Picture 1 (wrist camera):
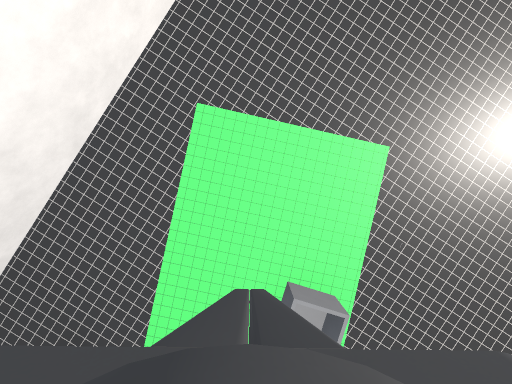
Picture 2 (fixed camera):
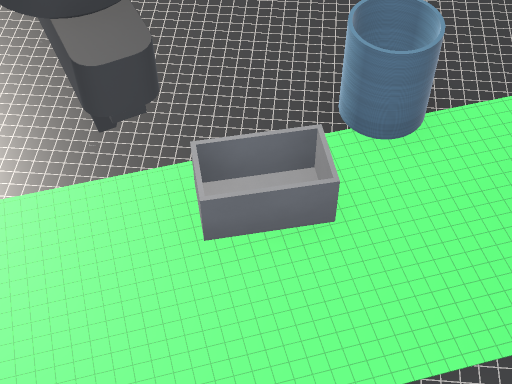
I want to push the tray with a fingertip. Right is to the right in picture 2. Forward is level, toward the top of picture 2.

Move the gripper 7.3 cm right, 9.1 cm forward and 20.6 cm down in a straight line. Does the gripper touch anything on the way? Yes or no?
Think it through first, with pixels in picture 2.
Path of the gripper's tip: [103, 122] to [251, 221]
Height above the table: 20.0 cm to -0.5 cm
After 17.4 cm, a finger hits the tray at [224, 195].
Answer: Yes
